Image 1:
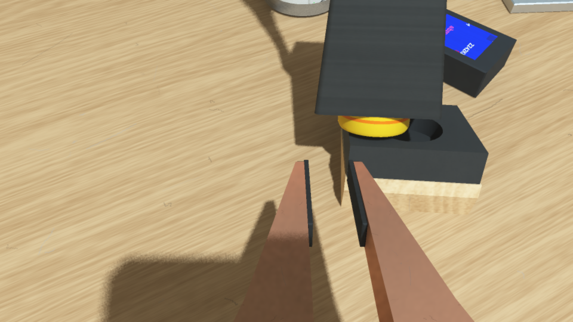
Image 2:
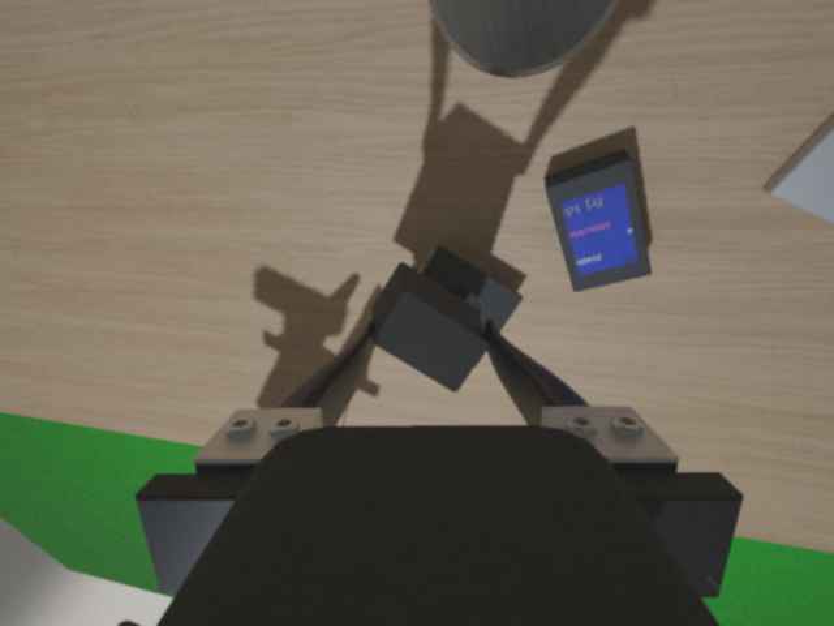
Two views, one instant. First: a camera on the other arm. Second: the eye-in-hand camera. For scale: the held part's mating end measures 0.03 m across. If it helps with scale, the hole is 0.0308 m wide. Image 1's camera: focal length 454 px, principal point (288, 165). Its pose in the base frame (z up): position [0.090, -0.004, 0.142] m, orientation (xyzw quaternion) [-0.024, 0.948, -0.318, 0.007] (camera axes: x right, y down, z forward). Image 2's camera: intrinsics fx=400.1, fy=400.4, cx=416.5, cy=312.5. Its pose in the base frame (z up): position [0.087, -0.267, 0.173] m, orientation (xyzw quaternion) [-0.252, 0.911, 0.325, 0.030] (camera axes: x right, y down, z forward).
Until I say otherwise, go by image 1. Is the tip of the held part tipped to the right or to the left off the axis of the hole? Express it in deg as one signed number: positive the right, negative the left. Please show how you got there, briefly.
Tip at (372, 125)
30 mm back along its center line: (379, 54)
If it were straight, that would be at (382, 56)
The difference has a component of 3.1 px to the left
At about 2.54 px/mm, that's 3.1 / 2.54 = 1.2 mm
Its back end leans asin(1.2 / 30) = 2° that way, so its tip points to the right
=> 2

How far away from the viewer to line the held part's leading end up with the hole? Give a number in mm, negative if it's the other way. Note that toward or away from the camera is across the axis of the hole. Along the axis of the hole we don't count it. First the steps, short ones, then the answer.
Image 1: tip at (372, 125), hole at (406, 125)
Image 2: tip at (424, 307), hole at (453, 312)
Let g be the gap along the axis, d the offset away from image 1's camera, and s the offset to the right in image 1
s ≈ -14.3 mm
In image 1 it looks -1.8 mm out along the axis: 0.91 g + 0.41 d + 0.02 s = -1.8
In image 2 it looks -14.6 mm across the axis (right is positive): 0.81 d + 0.58 s = -14.6
Solving: g = 1.8 mm, d = -7.8 mm
=> 7.8

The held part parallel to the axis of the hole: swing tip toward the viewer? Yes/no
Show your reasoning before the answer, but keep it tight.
If it were straight, the held part would be seen about 66° from end-on
It's seen about 71° from end-on
Its back end leans 71 - 66 = 5° away from the viewer, so its tip points toward the viewer
=> no
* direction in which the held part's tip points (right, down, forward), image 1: [-0.01, 0.91, 0.41]
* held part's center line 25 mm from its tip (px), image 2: (426, 315)
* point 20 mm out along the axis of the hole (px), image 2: (455, 323)
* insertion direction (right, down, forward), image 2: [0.03, -0.28, 0.96]
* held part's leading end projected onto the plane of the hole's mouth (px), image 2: (424, 306)
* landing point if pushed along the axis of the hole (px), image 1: (372, 128)

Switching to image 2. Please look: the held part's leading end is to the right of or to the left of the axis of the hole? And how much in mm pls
15.4 mm left
